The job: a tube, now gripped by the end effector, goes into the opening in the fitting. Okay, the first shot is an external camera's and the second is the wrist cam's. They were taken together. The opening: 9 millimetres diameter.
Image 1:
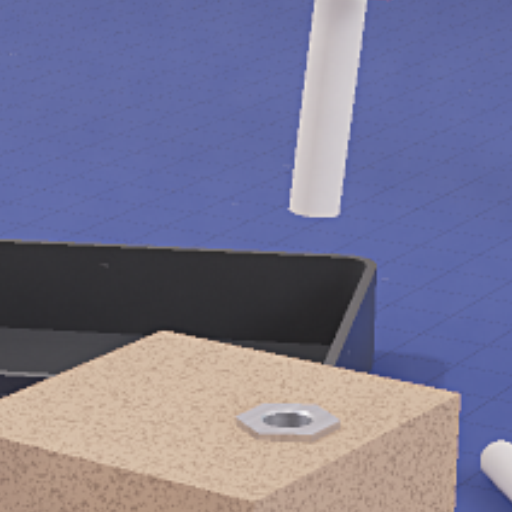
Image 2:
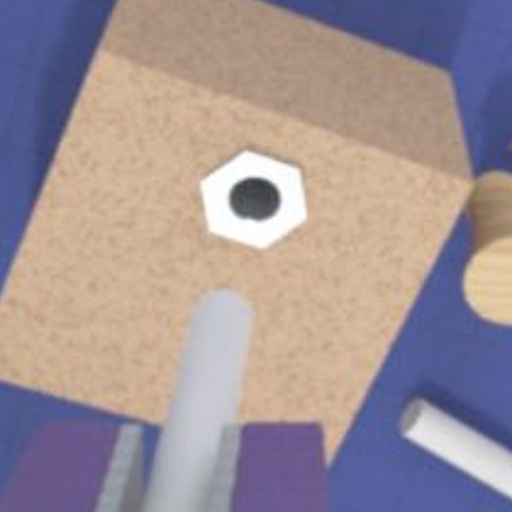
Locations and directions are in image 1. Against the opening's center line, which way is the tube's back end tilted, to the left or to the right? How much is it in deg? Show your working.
Tip at [313, 211]
30 mm back along its center line: [335, 39]
If it were straight, that would be at [318, 39]
The difference has a component of 17.6 px to the right
At about 5.91 px/mm, that's 17.6 / 5.91 = 3.0 mm
Its back end leans asin(3.0 / 30) = 6° that way, so its tip points to the left
Answer: right, 6 degrees
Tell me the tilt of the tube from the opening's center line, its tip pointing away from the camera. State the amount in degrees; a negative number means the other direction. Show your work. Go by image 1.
Tip at [313, 211]
30 mm back along its center line: [335, 39]
If it were straight, that would be at [318, 39]
The difference has a component of 0.5 px further from the camera
At about 1.18 px/mm, that's 0.5 / 1.18 = 0.4 mm
Its back end leans asin(0.4 / 30) = 1° that way, so its tip points nearer to the camera
Answer: -1
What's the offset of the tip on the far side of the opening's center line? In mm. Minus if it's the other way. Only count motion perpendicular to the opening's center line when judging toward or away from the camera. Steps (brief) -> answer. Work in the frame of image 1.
Image 1: tip at [313, 211], opening at [287, 418]
Image 2: tip at [222, 316], opening at [254, 200]
Let g be the gap along the axis, d the offset away from image 1's camera, and s the offset to the right in image 1
s ≈ 3.7 mm
In image 1 it looks 36.3 mm out along the axis: 0.94 g + 0.33 d = 36.3
In image 2 it looks -3.0 mm across the axis (right is positive): -0.96 d - 0.27 s = -3.0
Solving: g = 37.9 mm, d = 2.1 mm
Answer: 2.1
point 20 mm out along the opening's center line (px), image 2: [248, 265]
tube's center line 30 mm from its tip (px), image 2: [195, 447]
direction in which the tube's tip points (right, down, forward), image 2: [-0.08, -0.28, 0.96]
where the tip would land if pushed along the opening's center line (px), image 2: [238, 183]
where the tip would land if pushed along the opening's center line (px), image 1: [308, 415]
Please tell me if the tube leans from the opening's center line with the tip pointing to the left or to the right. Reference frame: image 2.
right
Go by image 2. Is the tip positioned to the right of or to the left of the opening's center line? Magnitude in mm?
left, 3.0 mm
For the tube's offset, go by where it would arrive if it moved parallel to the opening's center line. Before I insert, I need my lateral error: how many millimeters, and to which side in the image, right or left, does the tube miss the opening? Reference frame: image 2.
3.0 mm, left
